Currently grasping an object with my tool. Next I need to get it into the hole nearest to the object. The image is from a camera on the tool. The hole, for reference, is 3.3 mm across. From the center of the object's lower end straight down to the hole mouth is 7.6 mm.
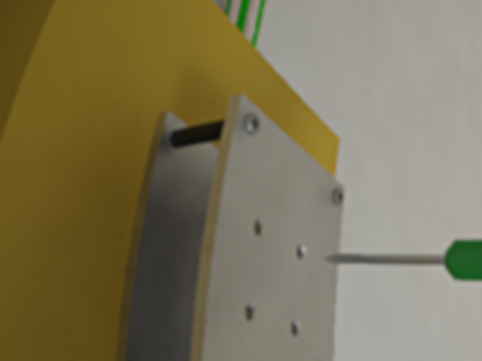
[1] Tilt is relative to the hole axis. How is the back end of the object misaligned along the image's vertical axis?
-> Tilted down

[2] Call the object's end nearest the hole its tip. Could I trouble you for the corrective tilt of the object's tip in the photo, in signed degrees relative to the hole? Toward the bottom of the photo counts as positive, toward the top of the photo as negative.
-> +3.9°

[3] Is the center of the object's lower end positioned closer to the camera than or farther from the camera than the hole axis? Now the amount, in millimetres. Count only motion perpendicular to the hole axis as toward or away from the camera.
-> Closer, 2 mm

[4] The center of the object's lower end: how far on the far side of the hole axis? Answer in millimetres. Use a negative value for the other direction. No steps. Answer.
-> -2

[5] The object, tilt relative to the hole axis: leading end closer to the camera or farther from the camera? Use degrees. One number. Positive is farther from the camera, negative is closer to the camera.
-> 3.3

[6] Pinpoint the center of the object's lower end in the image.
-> (322, 258)

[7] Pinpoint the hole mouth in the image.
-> (301, 252)

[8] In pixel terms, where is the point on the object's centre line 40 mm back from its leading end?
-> (465, 260)

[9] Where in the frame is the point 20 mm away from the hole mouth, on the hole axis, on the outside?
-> (367, 247)

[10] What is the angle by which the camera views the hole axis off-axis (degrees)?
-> 59.1 deg

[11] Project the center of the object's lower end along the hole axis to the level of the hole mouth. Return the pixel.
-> (298, 260)
